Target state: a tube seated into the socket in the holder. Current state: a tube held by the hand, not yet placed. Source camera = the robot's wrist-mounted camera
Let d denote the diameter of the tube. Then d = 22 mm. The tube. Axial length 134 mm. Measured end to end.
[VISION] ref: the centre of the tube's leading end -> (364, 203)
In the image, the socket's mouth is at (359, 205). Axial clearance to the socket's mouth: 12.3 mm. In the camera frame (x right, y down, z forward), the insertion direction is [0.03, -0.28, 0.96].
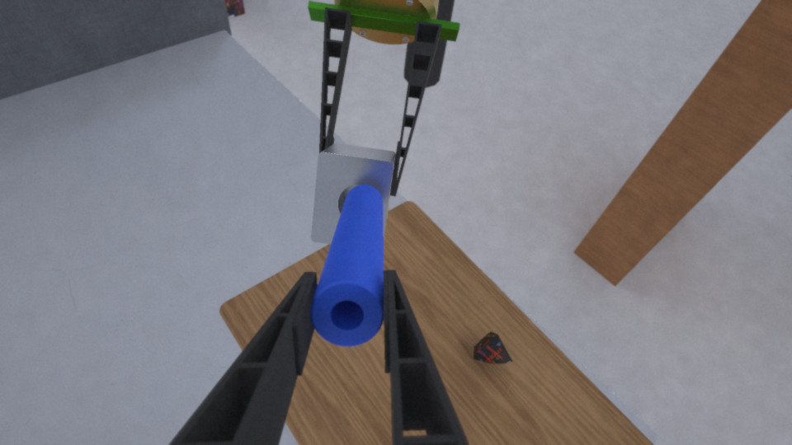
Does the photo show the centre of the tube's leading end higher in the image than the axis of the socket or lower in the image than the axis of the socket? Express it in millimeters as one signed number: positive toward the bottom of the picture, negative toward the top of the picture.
-4.2
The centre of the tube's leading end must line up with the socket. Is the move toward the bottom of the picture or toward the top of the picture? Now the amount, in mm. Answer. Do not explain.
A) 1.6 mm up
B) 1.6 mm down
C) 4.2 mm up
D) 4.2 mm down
D
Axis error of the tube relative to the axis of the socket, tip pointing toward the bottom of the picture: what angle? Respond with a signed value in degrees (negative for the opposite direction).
-1
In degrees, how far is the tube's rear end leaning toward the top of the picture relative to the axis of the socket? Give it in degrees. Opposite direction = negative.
-1
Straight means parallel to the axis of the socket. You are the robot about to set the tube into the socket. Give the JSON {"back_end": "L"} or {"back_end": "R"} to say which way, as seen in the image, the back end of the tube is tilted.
{"back_end": "R"}
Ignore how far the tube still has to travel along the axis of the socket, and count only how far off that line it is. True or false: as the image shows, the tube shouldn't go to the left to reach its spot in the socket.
False
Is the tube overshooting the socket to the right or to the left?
right
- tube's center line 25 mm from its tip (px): (362, 214)
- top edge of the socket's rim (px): (358, 184)
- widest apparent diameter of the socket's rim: 42 px
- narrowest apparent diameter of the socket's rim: 41 px
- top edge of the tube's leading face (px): (363, 184)
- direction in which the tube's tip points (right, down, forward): [-0.03, -0.29, 0.96]
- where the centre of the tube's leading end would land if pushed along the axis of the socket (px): (366, 198)
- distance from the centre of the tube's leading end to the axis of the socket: 6.1 mm
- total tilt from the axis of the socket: 3 deg
